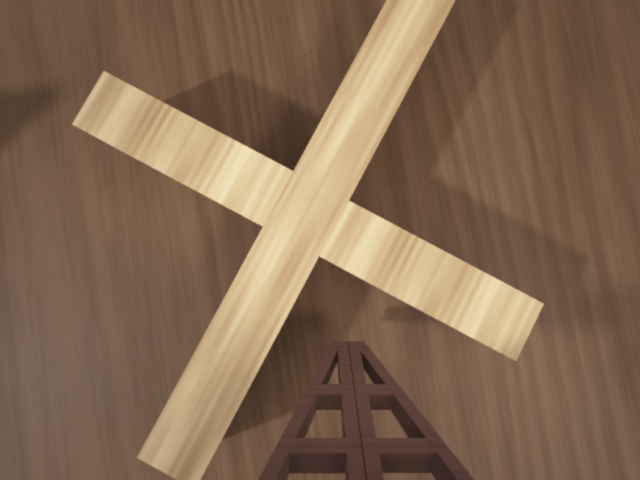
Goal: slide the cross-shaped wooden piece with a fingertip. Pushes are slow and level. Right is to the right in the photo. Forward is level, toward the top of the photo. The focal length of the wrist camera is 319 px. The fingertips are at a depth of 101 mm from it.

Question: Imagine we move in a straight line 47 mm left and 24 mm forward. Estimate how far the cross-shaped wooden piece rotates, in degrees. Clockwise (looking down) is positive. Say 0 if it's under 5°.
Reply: 24

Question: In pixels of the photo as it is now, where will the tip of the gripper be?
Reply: [198, 271]

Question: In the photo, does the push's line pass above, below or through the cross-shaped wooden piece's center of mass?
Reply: Below it

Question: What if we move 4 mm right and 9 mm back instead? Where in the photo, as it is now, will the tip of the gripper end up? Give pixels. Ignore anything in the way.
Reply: [359, 374]

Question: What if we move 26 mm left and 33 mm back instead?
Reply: [265, 454]

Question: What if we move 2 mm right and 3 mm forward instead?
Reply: [352, 337]
